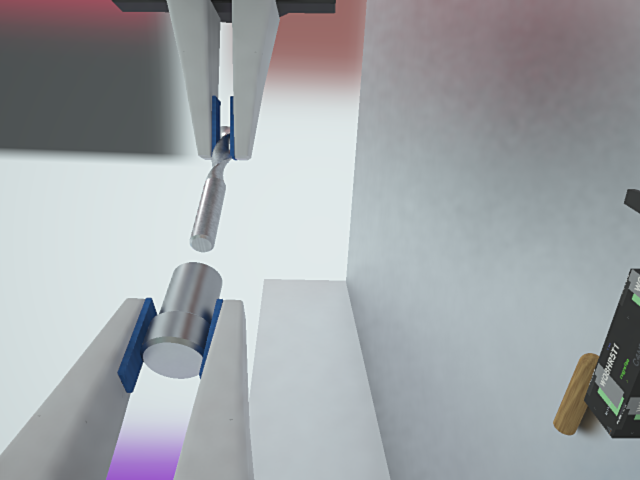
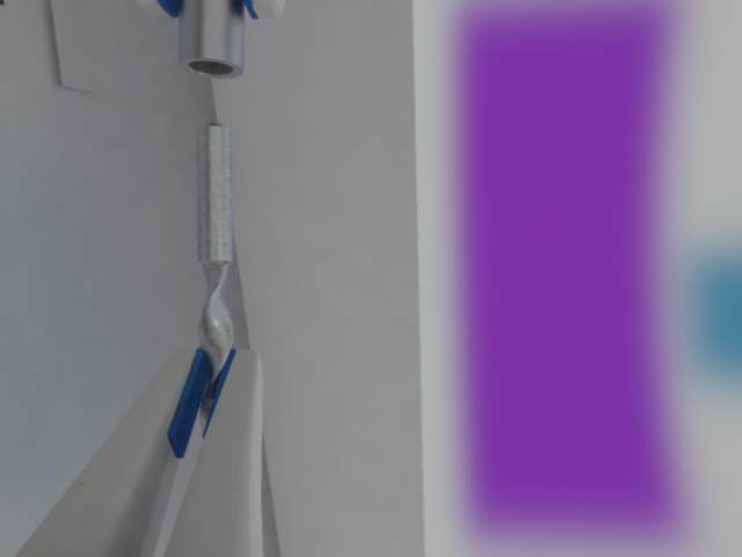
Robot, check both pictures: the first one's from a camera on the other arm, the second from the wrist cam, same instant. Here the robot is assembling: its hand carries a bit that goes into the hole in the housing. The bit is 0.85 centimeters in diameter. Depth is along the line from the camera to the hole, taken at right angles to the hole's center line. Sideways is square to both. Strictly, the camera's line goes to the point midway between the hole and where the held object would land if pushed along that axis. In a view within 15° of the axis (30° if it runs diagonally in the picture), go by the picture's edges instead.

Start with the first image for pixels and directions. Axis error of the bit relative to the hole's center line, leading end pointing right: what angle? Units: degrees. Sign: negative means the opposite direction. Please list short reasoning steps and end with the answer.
Leading end at [201, 245]
50 mm back along its center line: [220, 162]
If it were straight, that would be at [225, 165]
The difference has a component of 5.4 px left
At about 2.47 px/mm, that's 5.4 / 2.47 = 2.2 mm
Its back end leans asin(2.2 / 50) = 3° that way, so its leading end points right
Final answer: 3

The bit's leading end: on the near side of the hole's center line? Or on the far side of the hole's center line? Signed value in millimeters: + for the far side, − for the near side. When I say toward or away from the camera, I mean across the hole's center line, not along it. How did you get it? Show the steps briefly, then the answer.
The first image: leading end at [201, 245], hole at [197, 280]
The second image: leading end at [213, 126], hole at [211, 68]
Let g be the gap along the axis, d the offset away from the first image's camera, and s the offset to the right in the first image
s ≈ -2.0 mm
In the first image it looks 11.7 mm out along the axis: 0.74 g - 0.67 d - 0.01 s = 11.7
In the second image it looks 13.5 mm out along the axis: 0.96 g + 0.23 d + 0.18 s = 13.5
Solving: g = 14.7 mm, d = -1.2 mm
Final answer: -1.2

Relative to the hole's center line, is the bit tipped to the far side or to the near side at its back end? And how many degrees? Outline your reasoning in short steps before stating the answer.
Leading end at [201, 245]
50 mm back along its center line: [220, 162]
If it were straight, that would be at [225, 165]
The difference has a component of 1.5 px to the near side
At about 2.0 px/mm, that's 1.5 / 2.0 = 0.8 mm
Its back end leans asin(0.8 / 50) = 1° that way, so its leading end points to the far side
Final answer: Near side, 1°
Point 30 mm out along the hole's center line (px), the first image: [214, 220]
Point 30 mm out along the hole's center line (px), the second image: [209, 189]
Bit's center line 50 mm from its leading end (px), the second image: [215, 328]
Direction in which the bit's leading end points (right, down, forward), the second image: [-0.01, -1.00, -0.01]
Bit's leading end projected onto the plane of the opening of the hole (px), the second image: [215, 66]
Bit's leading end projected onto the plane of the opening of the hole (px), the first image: [192, 276]
